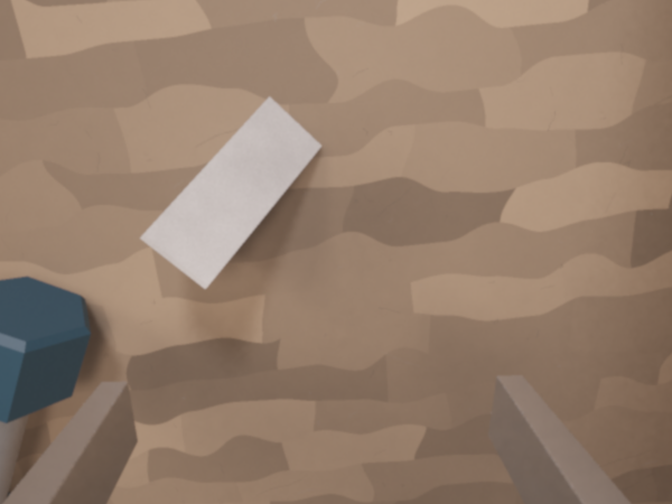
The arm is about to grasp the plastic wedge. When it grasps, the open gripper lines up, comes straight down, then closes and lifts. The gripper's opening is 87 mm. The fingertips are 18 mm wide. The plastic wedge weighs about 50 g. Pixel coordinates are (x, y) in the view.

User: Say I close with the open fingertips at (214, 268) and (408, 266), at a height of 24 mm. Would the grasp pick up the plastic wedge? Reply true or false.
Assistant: false
